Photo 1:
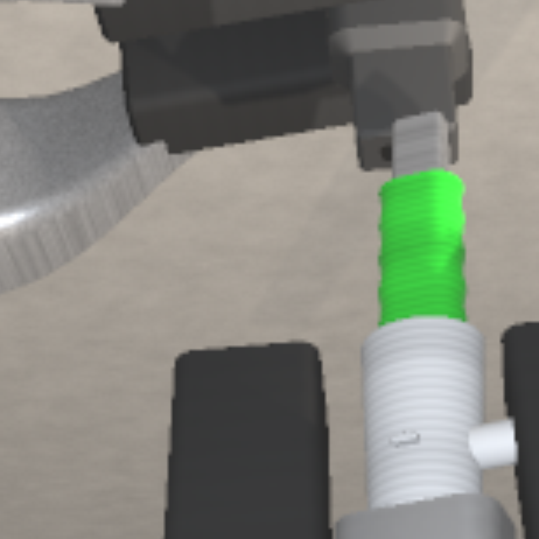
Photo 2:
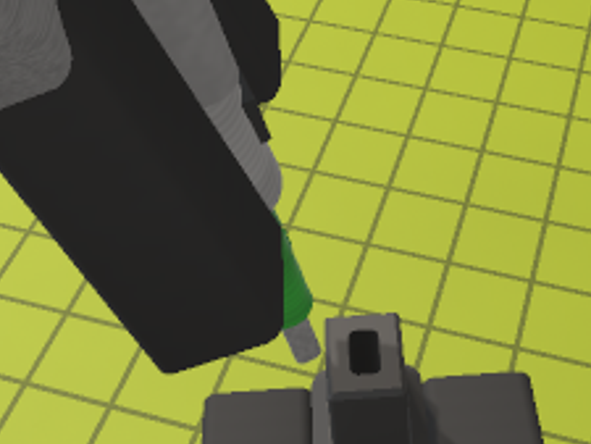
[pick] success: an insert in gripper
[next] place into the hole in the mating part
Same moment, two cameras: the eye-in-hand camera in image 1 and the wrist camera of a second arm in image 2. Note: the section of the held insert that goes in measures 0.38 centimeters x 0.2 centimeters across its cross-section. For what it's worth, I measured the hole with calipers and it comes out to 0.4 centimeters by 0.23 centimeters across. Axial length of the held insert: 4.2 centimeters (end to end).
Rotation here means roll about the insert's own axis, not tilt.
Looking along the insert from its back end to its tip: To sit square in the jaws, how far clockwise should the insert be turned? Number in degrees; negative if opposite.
+17.9

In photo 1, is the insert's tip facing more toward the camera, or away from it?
Away

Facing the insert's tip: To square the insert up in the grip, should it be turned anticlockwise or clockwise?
Anticlockwise
